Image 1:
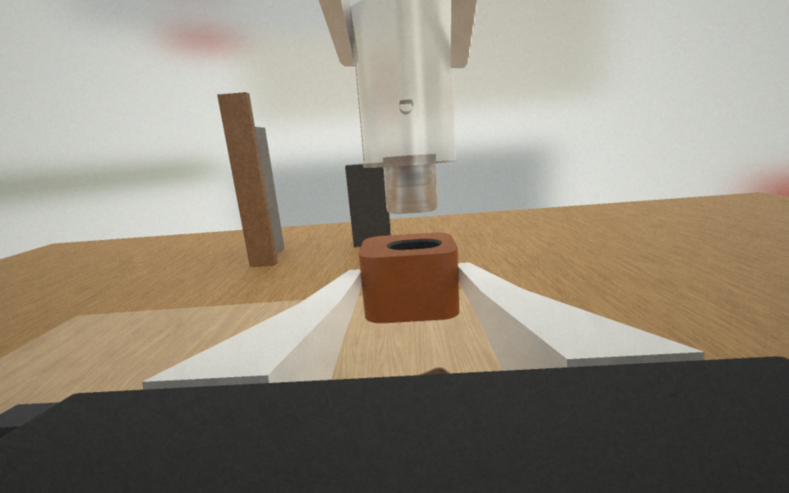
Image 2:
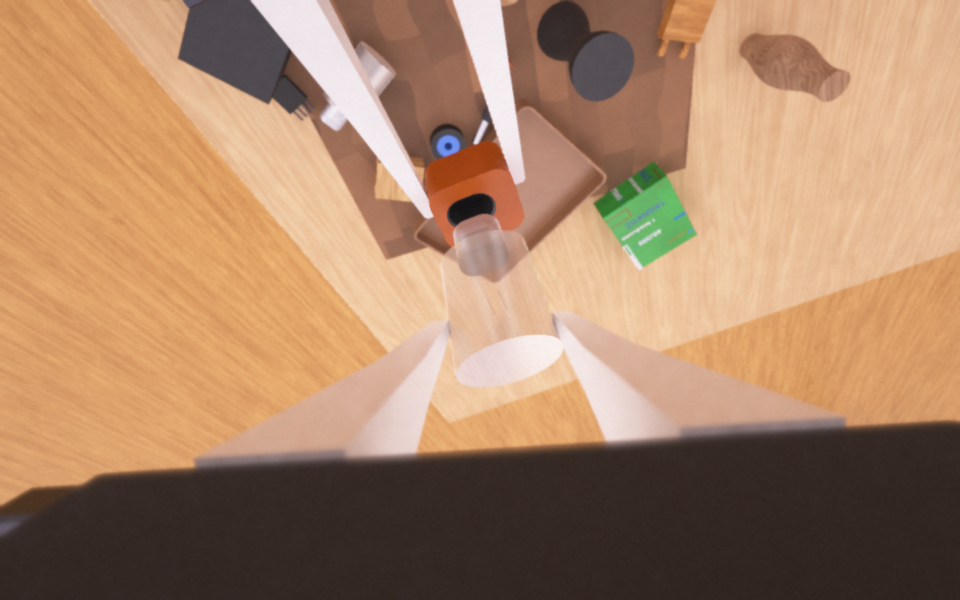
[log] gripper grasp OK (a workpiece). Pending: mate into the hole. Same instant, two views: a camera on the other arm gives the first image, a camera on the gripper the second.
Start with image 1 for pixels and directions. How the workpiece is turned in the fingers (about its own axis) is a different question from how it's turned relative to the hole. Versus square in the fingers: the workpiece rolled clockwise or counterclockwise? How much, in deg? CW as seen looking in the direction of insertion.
counterclockwise, 14°
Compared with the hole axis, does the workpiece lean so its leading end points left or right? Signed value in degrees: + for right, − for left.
0
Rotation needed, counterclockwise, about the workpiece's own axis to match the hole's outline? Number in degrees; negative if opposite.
0
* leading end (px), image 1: (412, 210)
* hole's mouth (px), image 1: (414, 244)
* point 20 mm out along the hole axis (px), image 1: (411, 194)
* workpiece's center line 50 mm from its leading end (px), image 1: (404, 71)
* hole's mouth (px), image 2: (471, 211)
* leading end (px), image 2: (476, 229)
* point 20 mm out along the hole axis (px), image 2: (478, 238)
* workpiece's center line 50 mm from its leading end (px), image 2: (497, 314)
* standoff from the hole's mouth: 1.37 cm
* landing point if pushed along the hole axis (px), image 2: (471, 211)
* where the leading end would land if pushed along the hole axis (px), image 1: (414, 244)
